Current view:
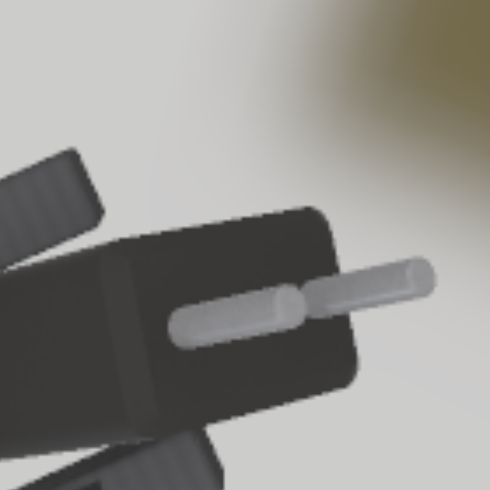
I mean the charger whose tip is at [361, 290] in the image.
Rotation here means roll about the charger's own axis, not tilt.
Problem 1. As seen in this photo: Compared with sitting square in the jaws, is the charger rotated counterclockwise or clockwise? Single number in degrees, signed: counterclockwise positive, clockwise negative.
-17
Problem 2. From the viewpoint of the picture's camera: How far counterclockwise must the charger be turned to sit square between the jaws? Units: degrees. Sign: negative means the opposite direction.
17
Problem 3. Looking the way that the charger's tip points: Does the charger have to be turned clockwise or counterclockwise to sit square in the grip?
clockwise
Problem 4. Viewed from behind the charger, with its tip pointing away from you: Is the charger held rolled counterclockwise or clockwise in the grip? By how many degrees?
17° counterclockwise
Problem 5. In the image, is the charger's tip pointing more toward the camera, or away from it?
toward
